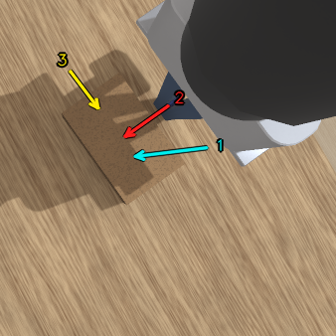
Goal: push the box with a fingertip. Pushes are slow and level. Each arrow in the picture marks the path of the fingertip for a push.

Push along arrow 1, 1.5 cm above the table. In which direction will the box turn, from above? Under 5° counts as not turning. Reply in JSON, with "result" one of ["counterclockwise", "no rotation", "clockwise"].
{"result": "clockwise"}
